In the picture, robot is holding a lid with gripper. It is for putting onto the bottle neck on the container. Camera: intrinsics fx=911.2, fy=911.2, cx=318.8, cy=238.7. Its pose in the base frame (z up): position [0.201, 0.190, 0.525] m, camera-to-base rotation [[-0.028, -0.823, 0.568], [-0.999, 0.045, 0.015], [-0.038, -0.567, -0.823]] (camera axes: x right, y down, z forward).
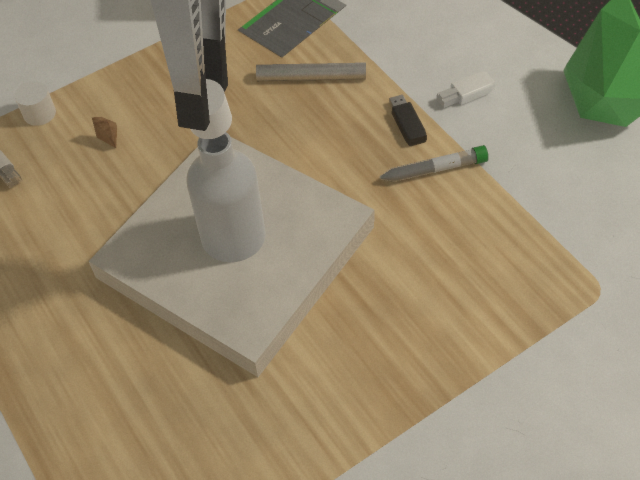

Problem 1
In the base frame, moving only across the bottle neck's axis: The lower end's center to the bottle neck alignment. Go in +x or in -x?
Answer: -x

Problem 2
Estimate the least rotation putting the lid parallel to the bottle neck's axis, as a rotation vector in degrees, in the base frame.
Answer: [3, 9, 0]

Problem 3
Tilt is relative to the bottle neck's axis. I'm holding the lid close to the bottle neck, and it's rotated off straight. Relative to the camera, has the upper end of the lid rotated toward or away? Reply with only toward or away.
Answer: toward

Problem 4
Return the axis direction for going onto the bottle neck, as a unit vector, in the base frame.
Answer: [0.00, 0.00, -1.00]

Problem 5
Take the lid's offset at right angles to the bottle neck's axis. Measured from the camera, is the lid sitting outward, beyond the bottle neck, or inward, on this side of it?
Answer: Outward

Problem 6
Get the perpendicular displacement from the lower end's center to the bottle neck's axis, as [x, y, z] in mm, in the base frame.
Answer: [-2.5, -0.1, 0.0]
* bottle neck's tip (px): (214, 142)
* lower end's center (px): (210, 120)
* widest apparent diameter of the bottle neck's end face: 33 px
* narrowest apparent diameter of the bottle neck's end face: 25 px
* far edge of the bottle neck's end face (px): (211, 130)
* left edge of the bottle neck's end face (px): (198, 145)
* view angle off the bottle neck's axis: 41°
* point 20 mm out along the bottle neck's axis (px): (209, 120)
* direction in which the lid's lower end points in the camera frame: [0.09, 0.42, 0.90]
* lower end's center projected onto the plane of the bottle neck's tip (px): (214, 139)
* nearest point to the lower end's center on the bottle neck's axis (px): (210, 123)
